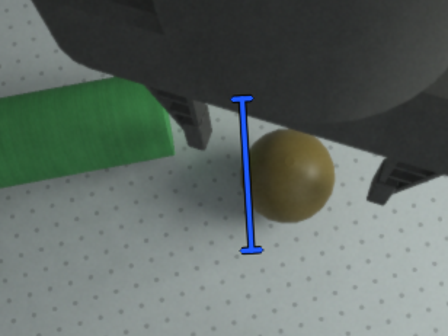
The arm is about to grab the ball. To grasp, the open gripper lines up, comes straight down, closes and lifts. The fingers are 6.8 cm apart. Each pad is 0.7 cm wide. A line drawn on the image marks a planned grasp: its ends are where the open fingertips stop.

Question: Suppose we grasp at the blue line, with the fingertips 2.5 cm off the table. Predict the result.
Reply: It slips out as the fingers close.
